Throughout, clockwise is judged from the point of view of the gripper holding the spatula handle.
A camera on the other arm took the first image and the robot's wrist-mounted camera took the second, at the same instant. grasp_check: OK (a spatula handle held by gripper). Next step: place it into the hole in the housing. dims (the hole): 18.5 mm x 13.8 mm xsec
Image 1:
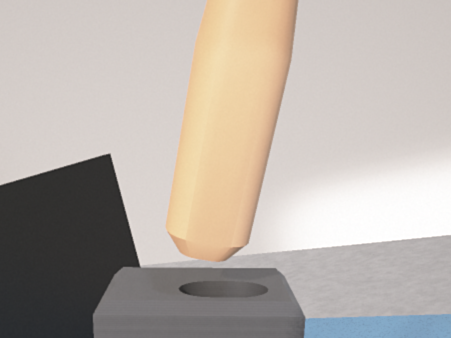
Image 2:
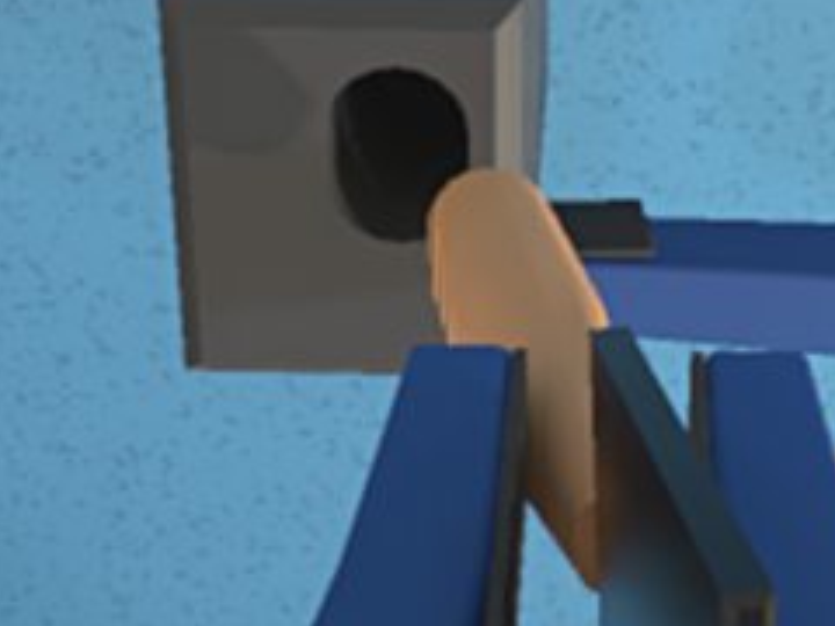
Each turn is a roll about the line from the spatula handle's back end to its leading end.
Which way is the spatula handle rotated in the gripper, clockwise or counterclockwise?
Counterclockwise
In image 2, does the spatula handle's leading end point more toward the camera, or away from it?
Away
